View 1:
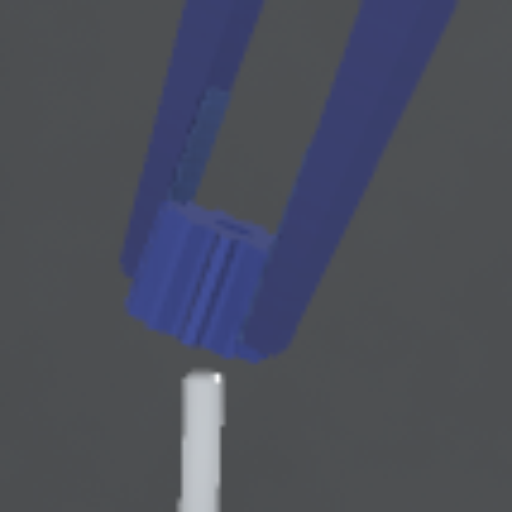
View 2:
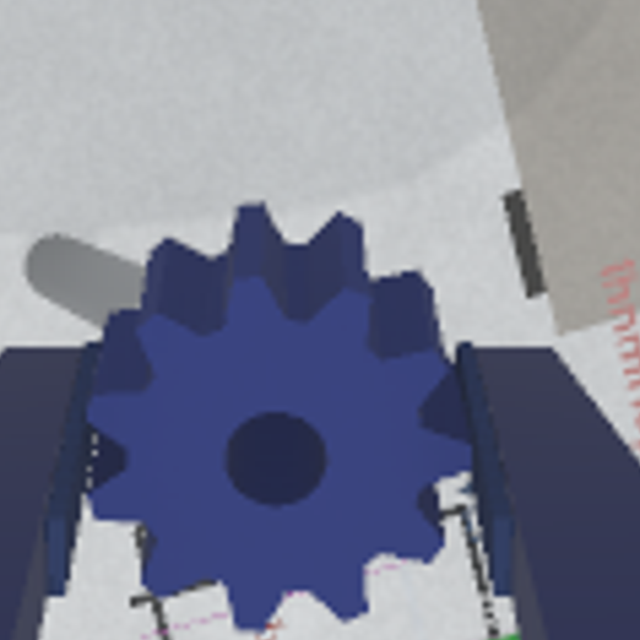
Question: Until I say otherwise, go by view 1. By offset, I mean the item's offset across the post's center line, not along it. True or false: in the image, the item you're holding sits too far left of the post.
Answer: True
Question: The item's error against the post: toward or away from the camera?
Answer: Away
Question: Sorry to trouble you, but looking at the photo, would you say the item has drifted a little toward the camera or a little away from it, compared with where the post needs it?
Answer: away
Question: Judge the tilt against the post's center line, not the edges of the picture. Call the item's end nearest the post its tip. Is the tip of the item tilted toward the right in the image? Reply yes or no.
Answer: no
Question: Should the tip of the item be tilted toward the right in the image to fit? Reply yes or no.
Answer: yes
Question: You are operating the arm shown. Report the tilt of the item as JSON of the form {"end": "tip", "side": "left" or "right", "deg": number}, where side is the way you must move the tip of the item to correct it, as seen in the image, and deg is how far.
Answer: {"end": "tip", "side": "right", "deg": 18}
